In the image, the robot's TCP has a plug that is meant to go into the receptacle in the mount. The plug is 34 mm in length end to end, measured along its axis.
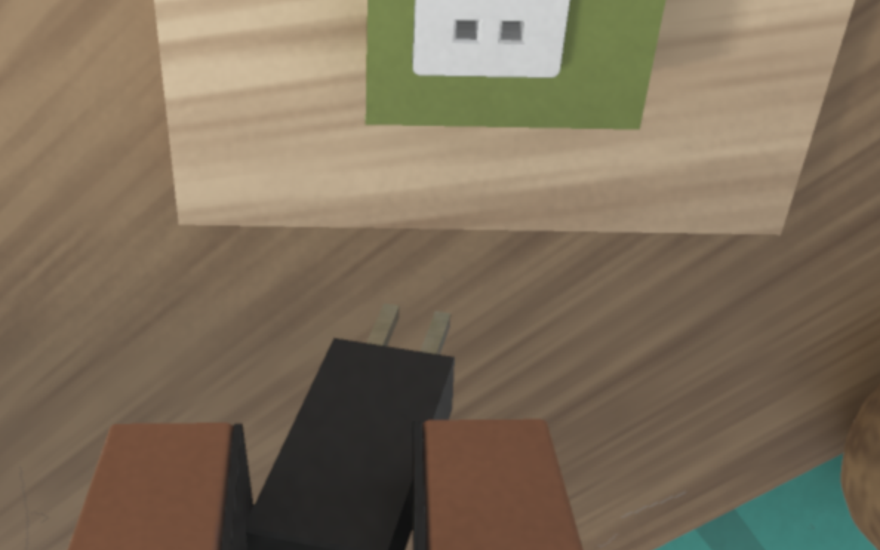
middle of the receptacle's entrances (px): (489, 31)
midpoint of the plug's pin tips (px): (417, 314)
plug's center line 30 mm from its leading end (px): (329, 531)
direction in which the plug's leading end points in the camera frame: [0.25, -0.58, 0.77]
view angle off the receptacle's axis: 32 degrees
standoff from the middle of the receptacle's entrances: 36.5 mm
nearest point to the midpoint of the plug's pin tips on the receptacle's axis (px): (514, 247)
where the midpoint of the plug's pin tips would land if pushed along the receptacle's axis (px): (410, 96)
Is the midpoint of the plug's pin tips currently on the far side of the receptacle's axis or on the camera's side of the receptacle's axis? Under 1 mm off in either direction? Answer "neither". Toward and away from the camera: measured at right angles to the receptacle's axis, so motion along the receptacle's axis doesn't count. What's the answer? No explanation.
far side
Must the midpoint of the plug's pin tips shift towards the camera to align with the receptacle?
yes
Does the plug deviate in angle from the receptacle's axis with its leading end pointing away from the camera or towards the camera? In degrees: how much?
away, 10 degrees
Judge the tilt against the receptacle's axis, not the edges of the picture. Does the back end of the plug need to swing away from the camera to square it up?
Yes
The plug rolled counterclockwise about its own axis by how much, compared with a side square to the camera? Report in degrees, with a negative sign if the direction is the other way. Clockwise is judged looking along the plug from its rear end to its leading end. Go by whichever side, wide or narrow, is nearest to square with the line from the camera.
16
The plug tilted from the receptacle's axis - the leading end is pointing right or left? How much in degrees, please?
right, 14 degrees
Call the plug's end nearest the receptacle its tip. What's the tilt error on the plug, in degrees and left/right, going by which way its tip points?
14° right
